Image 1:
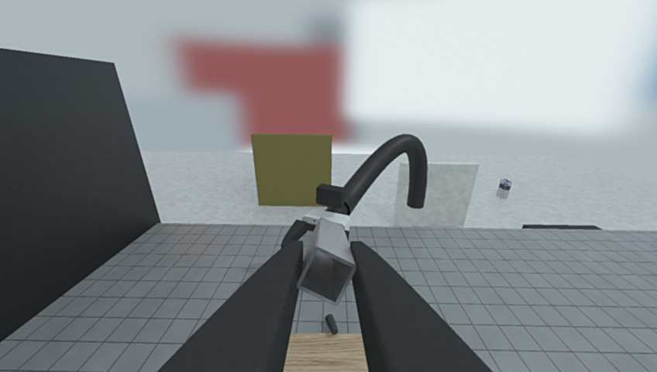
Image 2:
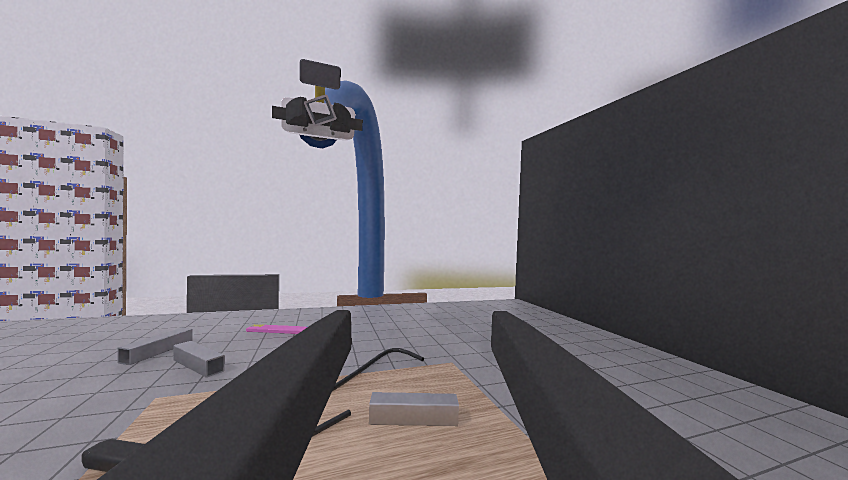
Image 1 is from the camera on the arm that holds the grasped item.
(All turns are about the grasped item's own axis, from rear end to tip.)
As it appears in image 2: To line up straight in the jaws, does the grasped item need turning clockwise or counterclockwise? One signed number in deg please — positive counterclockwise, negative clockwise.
-26
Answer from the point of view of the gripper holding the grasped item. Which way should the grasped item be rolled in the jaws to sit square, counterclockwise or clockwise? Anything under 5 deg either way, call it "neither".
Counterclockwise
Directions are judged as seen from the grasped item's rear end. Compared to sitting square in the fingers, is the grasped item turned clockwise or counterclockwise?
Clockwise
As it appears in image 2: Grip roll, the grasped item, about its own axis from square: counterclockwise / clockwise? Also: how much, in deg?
26 deg counterclockwise
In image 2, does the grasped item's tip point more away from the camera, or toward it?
Toward
